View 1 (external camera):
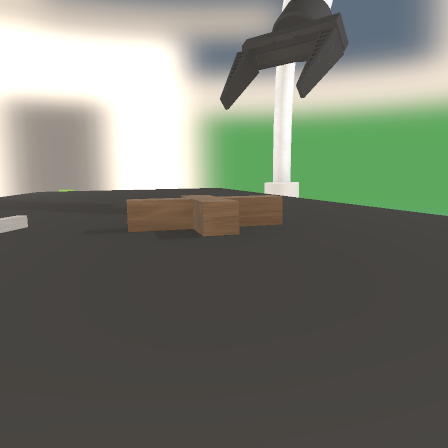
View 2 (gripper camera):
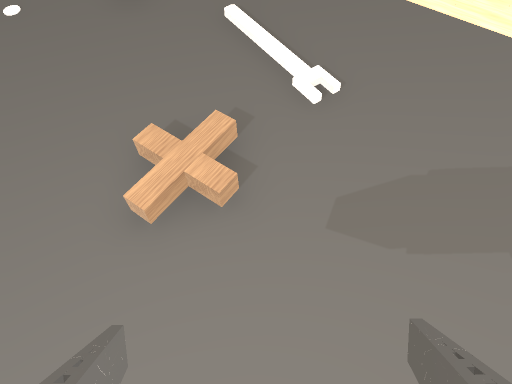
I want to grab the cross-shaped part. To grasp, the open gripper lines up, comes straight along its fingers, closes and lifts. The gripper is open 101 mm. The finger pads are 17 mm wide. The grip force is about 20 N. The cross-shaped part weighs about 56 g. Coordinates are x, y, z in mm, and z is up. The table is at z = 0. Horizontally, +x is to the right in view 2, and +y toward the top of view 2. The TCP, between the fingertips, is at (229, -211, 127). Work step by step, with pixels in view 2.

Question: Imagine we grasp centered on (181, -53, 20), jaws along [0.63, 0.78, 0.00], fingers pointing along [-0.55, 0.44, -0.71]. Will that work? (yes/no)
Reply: Open fingertips: (159, 212) and (244, 132)
Their height above the table: 20 mm
Way in: clear.
The fingers overlap it by 10 mm from their tips.
Width at the pads: 23 mm
Once gripped, the pads press on it head-on.
Weight: about 56 g
Center of mass: (185, 163)
The pads can hold that.
Answer: yes
